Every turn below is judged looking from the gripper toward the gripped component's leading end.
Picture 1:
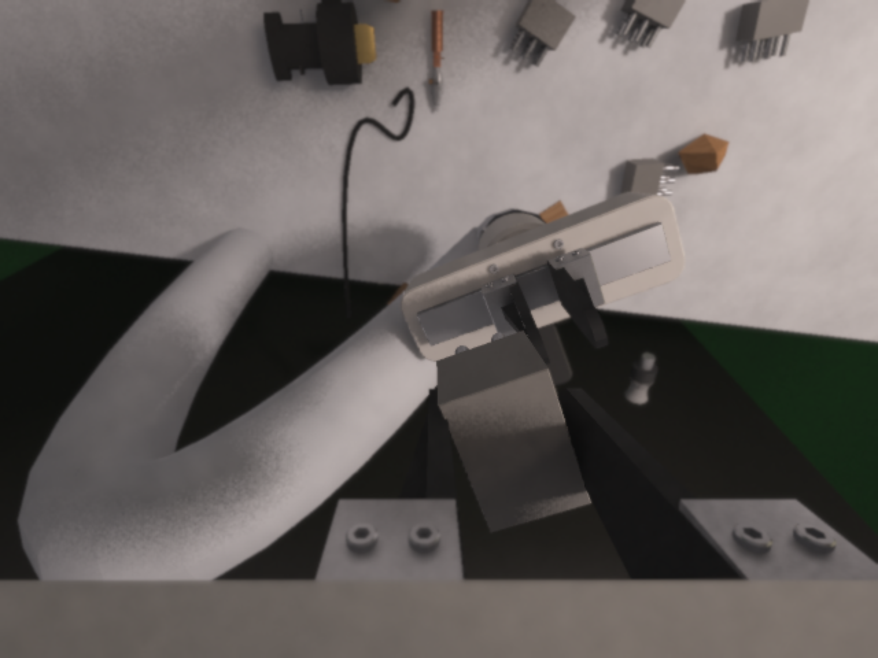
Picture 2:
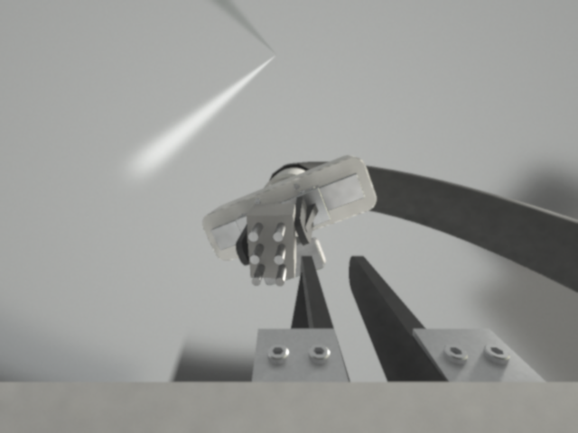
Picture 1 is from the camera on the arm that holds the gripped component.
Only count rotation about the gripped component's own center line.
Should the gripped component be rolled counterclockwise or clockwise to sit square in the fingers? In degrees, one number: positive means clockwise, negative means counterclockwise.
20.9
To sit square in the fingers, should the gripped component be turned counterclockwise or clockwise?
clockwise
